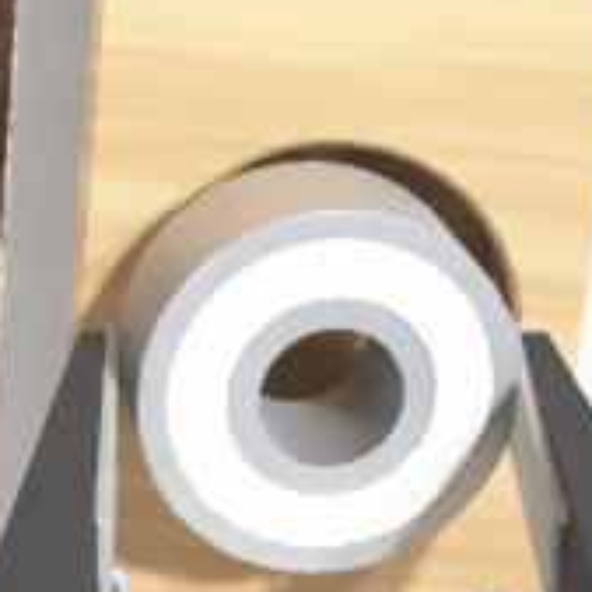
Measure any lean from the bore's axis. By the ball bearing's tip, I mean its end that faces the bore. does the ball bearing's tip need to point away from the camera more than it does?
yes

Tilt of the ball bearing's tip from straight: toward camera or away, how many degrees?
Toward, 3.7°

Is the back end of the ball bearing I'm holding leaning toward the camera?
No.

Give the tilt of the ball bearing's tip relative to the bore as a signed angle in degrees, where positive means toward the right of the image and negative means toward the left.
-8.2°

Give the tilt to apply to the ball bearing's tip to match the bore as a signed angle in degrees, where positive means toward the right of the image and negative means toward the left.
+8.2°

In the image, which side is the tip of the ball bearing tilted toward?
Left

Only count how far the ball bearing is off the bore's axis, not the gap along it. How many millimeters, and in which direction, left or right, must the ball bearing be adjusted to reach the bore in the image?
2.9 mm, right

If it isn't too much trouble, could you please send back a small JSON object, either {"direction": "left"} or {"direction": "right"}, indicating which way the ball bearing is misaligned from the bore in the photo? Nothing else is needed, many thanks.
{"direction": "left"}
